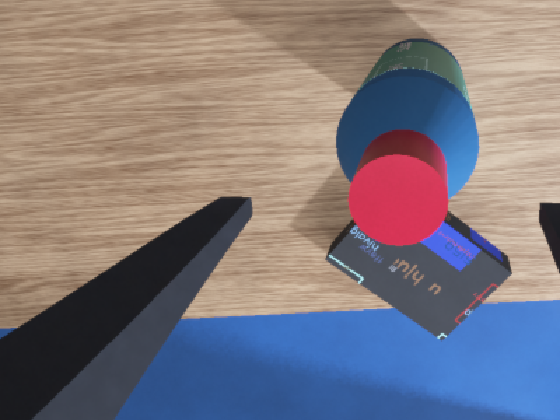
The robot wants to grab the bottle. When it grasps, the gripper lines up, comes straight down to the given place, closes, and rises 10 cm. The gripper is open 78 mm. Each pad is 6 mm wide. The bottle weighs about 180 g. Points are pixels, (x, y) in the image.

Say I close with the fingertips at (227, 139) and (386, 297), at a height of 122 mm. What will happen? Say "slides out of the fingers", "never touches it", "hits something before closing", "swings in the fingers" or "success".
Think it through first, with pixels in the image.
Way in: clear.
Between the pads: nothing. They close 21 mm to the side of it.
Answer: never touches it
